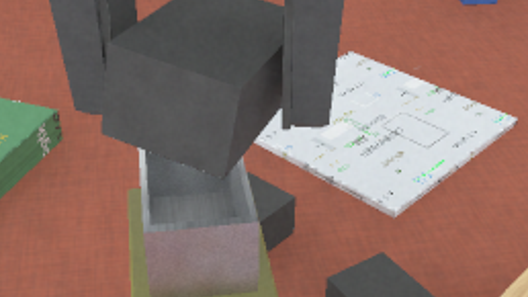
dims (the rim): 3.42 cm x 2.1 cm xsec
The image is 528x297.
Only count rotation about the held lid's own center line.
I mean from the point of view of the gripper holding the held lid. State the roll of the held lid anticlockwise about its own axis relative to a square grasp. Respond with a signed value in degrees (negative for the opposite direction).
-14.2
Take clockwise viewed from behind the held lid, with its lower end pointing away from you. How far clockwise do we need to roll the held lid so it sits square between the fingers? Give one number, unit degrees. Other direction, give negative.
-14.2
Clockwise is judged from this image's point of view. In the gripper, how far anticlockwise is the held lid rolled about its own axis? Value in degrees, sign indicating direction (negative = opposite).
-14.2
